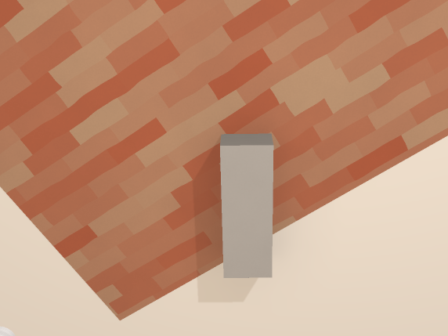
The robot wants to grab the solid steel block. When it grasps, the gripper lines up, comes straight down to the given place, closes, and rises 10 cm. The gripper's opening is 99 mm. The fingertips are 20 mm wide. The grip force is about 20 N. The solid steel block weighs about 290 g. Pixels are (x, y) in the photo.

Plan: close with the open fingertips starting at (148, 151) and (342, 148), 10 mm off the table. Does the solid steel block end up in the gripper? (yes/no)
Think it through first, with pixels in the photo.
Way in: clear.
The fingers overlap it by 9 mm from their tips.
Width at the pads: 25 mm
Once gripped, the pads press on it head-on.
Weight: about 290 g
Center of mass: (247, 207), 32 mm horizontally from the middle of where it's gripped
The pads can hold that.
Answer: yes
